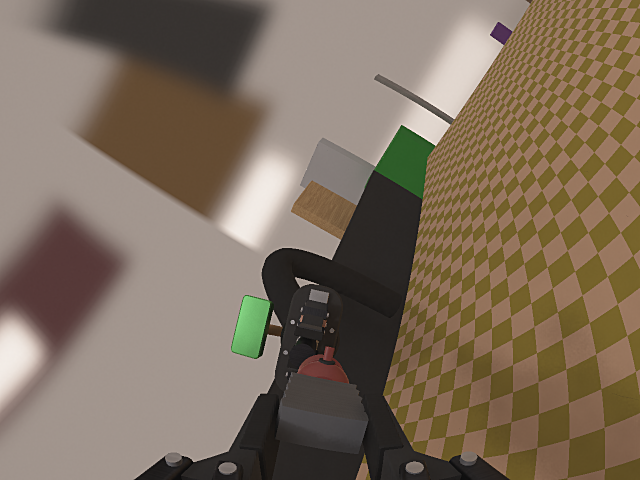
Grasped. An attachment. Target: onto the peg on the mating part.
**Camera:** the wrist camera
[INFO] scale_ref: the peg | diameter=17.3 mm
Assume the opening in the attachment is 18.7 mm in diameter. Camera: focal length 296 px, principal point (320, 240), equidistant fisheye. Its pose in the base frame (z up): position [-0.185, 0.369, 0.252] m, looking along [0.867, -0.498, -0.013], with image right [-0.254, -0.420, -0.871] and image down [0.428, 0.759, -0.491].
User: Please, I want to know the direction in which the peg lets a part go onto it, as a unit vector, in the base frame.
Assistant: [0.94, -0.31, -0.13]

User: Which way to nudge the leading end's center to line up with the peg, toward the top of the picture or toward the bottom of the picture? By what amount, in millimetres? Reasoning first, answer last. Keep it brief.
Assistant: Leading end at (320, 376), peg at (302, 356)
Gap along the axis ≈ 27.1 mm
Pushed straight on, it lands at (320, 367)
Its miss has a component of 10.8 px toward the bottom of the picture
Scale that way ≈ 1.45 px/mm
Offset = 10.8 / 1.45 = 7.4 mm
Answer: Up, 7.4 mm

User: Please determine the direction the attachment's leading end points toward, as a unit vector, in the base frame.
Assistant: [0.93, -0.35, -0.10]

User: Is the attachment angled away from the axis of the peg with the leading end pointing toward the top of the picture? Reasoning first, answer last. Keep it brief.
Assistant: Leading end at (320, 376)
50 mm back along its center line: (321, 408)
If it were straight, that would be at (320, 403)
The difference has a component of 4.4 px toward the bottom of the picture
At about 2.21 px/mm, that's 4.4 / 2.21 = 2.0 mm
Its tail end leans asin(2.0 / 50) = 2° that way, so its leading end points toward the top of the picture
Answer: Yes

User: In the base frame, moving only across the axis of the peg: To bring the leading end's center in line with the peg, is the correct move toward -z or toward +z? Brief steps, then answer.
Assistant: Move to the right ≈ -12.2 mm, along [-0.26, -0.42, -0.87]
Move toward the bottom of the picture ≈ -7.5 mm, along [0.22, 0.85, -0.48]
z: -12.2 × -0.87 + -7.5 × -0.48 = 14.2 mm
Answer: +z

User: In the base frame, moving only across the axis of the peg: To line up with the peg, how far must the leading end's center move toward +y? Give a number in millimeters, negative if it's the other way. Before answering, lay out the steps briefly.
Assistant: Move to the right ≈ -12.2 mm, along [-0.26, -0.42, -0.87]
Move toward the bottom of the picture ≈ -7.5 mm, along [0.22, 0.85, -0.48]
y: -12.2 × -0.42 + -7.5 × 0.85 = -1.3 mm
Answer: -1.3

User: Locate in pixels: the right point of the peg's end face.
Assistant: (315, 356)

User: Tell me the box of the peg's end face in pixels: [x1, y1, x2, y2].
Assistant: [289, 343, 315, 368]

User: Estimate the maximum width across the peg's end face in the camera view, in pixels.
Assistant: 26 px

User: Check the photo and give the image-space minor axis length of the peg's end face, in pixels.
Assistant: 25 px

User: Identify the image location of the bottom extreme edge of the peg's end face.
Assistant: (302, 369)

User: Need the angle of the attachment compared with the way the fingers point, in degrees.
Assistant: 10°

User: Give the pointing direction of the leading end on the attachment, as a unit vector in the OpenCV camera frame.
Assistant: [0.00, 0.19, 0.98]
